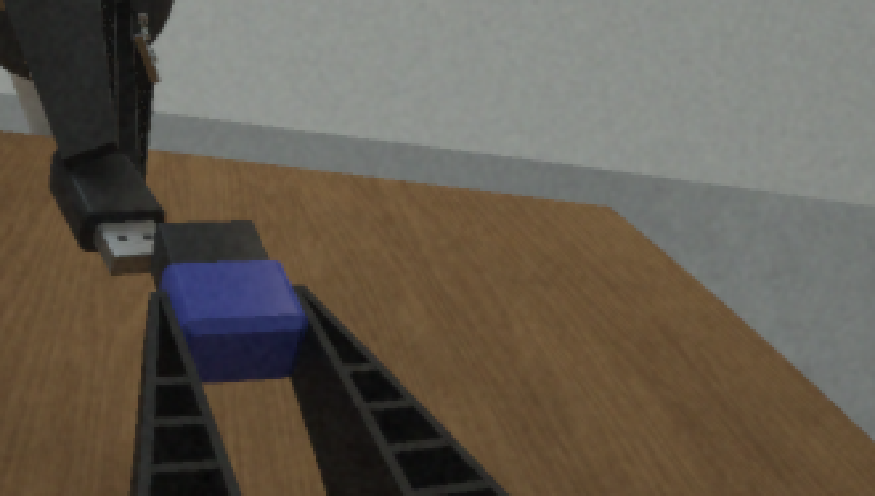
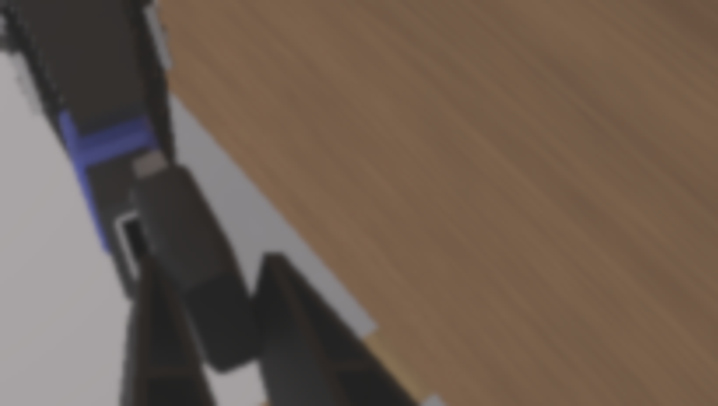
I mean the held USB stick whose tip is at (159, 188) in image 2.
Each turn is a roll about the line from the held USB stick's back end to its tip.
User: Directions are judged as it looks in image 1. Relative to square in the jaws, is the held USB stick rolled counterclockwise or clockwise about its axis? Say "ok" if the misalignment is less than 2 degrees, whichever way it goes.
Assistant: clockwise
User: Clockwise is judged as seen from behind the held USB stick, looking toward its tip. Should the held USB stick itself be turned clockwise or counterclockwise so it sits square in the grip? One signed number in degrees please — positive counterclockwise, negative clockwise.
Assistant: -27
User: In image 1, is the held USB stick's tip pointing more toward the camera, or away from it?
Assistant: toward
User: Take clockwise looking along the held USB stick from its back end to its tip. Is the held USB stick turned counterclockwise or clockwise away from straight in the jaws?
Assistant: counterclockwise
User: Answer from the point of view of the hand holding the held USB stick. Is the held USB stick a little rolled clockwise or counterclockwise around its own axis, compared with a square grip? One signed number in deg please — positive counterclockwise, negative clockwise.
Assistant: +27
